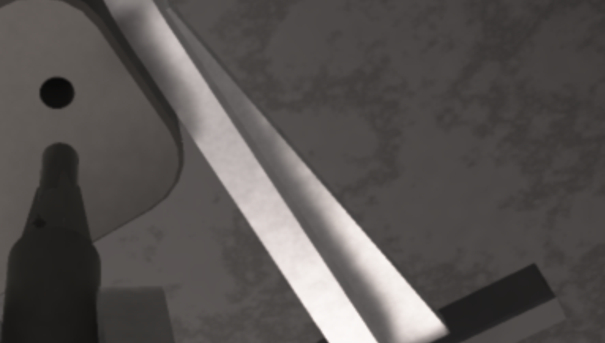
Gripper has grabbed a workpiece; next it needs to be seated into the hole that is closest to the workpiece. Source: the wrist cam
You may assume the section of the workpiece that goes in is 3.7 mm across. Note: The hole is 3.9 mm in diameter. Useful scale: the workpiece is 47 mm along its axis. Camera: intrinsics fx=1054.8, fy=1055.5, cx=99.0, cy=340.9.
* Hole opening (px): [57, 93]
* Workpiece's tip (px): [60, 158]
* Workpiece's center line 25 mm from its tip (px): [51, 313]
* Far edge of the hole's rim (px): [57, 109]
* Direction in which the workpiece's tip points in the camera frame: [0.00, -0.64, 0.77]
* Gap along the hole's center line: 14.0 mm
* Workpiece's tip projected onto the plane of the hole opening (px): [57, 92]
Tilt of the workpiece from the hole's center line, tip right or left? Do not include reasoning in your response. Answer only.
Right
